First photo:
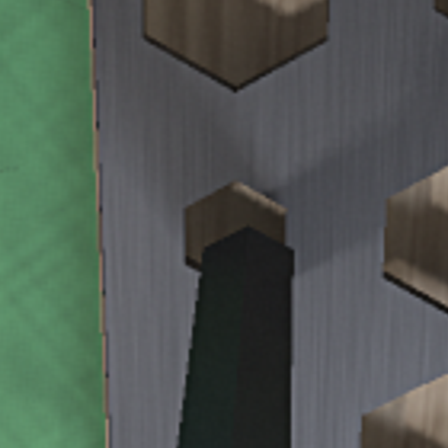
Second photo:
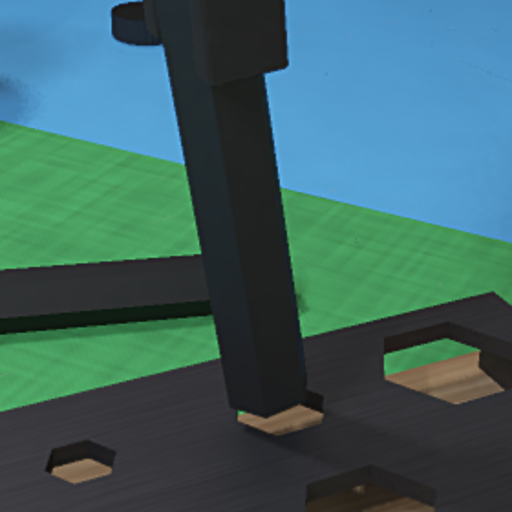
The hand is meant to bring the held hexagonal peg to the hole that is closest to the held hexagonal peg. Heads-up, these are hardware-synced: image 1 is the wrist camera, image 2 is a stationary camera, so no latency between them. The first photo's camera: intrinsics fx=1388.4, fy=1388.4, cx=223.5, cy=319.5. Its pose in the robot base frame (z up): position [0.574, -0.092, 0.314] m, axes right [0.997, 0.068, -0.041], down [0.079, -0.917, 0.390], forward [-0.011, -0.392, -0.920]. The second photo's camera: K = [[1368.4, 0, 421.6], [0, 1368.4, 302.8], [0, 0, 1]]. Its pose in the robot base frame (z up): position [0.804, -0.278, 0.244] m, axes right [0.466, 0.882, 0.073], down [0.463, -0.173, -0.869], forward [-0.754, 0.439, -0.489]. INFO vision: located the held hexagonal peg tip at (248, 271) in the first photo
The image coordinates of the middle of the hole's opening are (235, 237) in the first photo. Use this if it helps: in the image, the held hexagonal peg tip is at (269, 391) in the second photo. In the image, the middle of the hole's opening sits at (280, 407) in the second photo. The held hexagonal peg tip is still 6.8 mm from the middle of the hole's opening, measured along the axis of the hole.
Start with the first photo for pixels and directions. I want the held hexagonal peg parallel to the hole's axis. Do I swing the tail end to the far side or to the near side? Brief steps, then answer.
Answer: Tip at (248, 271)
50 mm back along its center line: (236, 439)
If it were straight, that would be at (239, 393)
The difference has a component of 47.8 px to the far side
At about 6.03 px/mm, that's 47.8 / 6.03 = 7.9 mm
Its tail end leans asin(7.9 / 50) = 9° that way, so its tip points to the near side
So: near side
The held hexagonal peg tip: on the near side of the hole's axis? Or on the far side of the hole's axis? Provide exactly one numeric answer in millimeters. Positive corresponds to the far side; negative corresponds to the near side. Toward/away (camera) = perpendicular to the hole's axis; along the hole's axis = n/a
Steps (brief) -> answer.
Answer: The first photo: tip at (248, 271), hole at (235, 237)
The second photo: tip at (269, 391), hole at (280, 407)
Let g be the gap along the axis, d the offset away from the first photo's camera, and s the offset to the right in the first photo
s ≈ 2.9 mm
In the first photo it looks 5.9 mm out along the axis: 0.34 g + 0.94 d - 0.02 s = 5.9
In the second photo it looks 3.3 mm out along the axis: 0.83 g - 0.22 d - 0.51 s = 3.3
Solving: g = 6.8 mm, d = 3.9 mm
So: 3.9
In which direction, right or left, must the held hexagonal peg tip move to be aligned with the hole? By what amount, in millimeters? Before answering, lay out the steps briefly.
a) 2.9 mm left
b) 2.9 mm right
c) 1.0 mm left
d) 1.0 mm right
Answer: Tip at (248, 271), hole at (235, 237)
Gap along the axis ≈ 6.8 mm
Pushed straight in, it lands at (249, 258)
Its miss has a component of 15.8 px right
Scale that way ≈ 5.44 px/mm
Offset = 15.8 / 5.44 = 2.9 mm
So: a
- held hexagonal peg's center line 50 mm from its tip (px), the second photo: (235, 188)
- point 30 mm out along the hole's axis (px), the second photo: (283, 288)
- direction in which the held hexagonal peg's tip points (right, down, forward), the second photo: [0.07, 0.83, 0.55]
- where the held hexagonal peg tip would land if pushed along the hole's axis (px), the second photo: (268, 417)
